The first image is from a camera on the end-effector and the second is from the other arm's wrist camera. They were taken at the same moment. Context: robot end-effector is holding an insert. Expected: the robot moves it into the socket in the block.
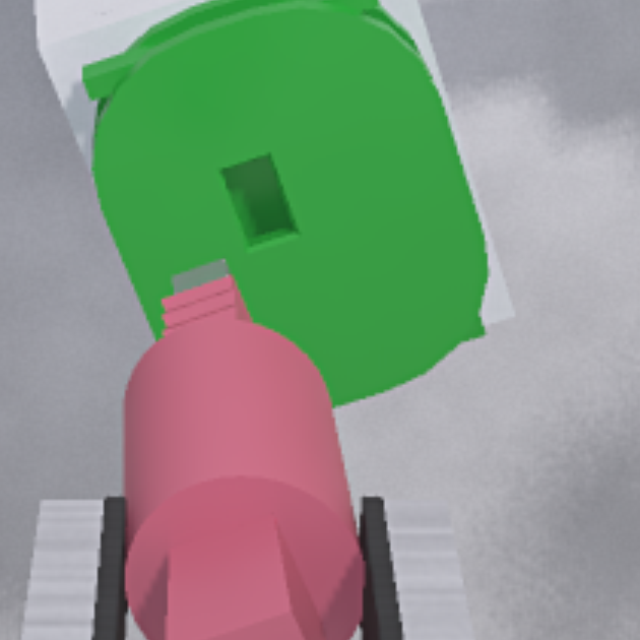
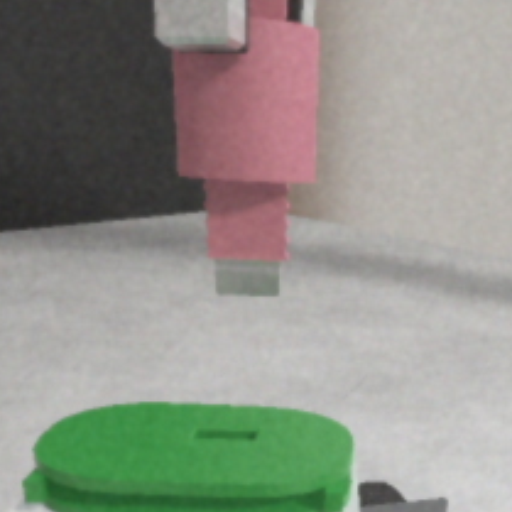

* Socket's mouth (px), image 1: (258, 204)
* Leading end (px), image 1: (216, 306)
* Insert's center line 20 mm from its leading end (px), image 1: (229, 426)
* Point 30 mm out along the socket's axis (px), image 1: (283, 350)
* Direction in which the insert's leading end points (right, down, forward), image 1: [-0.06, -0.36, 0.93]
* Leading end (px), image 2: (248, 293)
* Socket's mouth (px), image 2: (224, 432)
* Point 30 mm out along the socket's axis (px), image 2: (220, 265)
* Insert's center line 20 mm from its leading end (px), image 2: (247, 170)
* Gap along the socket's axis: 25 mm
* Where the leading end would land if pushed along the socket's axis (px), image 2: (250, 424)
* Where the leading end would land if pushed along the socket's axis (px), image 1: (203, 190)

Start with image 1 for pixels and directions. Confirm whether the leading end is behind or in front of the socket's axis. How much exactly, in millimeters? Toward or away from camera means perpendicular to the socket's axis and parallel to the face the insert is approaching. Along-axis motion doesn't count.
3 mm in front

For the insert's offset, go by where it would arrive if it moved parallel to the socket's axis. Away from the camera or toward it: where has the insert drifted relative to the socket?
Toward it

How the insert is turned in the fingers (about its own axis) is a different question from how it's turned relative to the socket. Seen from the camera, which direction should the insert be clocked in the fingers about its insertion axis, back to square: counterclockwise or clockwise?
clockwise

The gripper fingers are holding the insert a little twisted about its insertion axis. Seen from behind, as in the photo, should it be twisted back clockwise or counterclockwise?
Clockwise

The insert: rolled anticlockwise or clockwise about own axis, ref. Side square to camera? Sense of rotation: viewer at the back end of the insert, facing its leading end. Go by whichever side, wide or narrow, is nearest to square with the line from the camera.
Anticlockwise

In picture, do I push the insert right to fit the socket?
Yes

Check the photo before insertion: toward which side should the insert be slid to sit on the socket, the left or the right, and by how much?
The right, 6 mm

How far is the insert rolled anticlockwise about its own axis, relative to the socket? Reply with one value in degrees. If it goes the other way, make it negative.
2

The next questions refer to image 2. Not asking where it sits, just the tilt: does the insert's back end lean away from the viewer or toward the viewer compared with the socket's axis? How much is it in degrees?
0°
